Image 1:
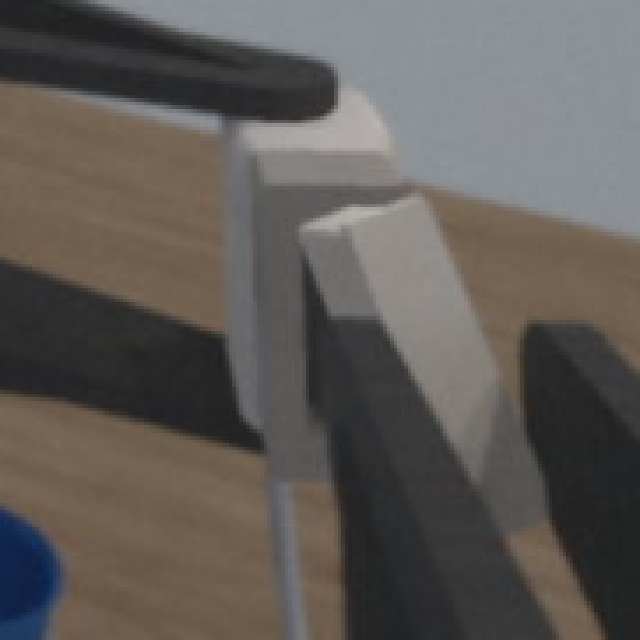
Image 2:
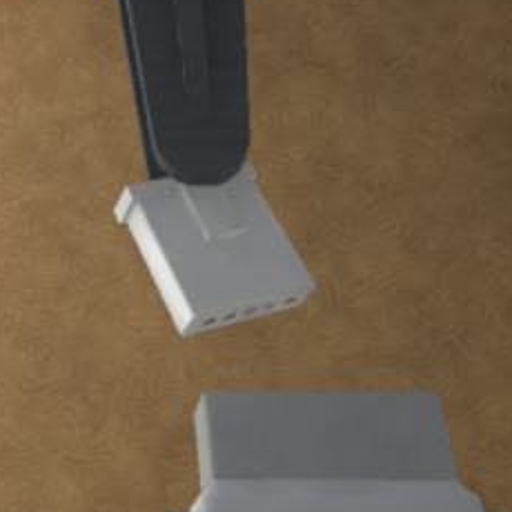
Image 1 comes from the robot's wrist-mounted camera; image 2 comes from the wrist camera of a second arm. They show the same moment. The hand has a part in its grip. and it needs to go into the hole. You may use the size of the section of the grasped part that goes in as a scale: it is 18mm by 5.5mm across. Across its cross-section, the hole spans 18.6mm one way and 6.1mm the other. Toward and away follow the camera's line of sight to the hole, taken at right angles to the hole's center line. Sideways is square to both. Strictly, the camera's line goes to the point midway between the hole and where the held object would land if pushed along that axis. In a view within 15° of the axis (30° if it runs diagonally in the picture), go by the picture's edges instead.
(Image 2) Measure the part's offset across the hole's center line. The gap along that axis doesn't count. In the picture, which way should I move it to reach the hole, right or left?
right
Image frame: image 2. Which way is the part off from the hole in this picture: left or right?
left
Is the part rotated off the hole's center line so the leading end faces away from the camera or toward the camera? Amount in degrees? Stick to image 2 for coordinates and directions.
0°
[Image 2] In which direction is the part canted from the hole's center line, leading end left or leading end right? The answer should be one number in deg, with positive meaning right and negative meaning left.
21
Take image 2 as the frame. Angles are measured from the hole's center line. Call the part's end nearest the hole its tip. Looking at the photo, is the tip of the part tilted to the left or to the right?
To the right.
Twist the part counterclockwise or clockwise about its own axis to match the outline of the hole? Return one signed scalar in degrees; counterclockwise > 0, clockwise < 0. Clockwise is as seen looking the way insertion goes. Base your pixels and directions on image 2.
-18
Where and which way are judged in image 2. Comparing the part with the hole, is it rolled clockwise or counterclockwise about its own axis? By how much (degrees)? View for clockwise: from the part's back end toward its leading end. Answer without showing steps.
Counterclockwise, 18°
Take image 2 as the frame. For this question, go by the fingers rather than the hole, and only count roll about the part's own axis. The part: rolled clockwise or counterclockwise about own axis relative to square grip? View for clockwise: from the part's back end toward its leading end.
Counterclockwise
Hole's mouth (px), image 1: (339, 333)
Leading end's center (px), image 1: (372, 334)
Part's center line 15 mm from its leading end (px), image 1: (430, 357)
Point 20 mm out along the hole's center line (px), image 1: (392, 469)
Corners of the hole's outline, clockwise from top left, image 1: (300, 223), (370, 224), (378, 444), (308, 442)
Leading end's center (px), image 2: (250, 311)
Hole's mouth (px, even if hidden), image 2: (308, 404)
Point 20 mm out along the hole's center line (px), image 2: (282, 239)
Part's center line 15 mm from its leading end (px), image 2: (195, 210)
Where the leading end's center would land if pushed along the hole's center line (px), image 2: (262, 405)
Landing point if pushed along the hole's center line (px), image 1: (345, 272)
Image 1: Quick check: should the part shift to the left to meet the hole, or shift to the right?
It should shift to the left.
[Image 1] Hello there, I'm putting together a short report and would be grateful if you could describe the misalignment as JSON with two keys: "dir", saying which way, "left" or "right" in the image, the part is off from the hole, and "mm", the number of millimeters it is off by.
{"dir": "right", "mm": 2.5}
